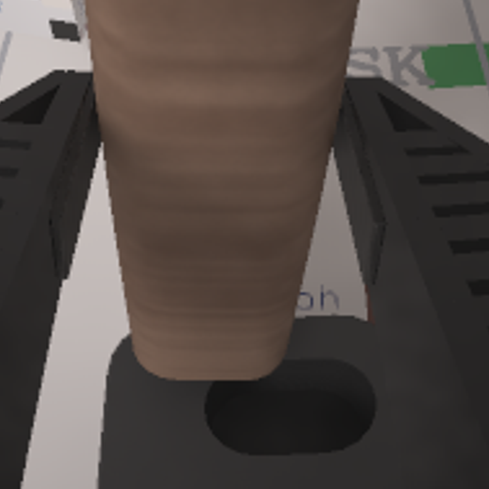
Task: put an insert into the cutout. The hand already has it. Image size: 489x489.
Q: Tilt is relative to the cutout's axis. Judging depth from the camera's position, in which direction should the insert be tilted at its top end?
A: Toward the camera's position

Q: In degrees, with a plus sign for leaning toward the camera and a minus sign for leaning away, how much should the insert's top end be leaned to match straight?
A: +4.3°

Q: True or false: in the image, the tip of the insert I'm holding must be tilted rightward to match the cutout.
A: True

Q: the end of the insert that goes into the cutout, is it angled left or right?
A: left

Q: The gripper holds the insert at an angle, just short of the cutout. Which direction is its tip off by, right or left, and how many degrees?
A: Left, 3.7 degrees

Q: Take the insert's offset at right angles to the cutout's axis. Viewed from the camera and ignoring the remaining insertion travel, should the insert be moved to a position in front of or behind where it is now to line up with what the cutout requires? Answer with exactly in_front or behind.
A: in_front

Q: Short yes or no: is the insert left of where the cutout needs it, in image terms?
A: Yes
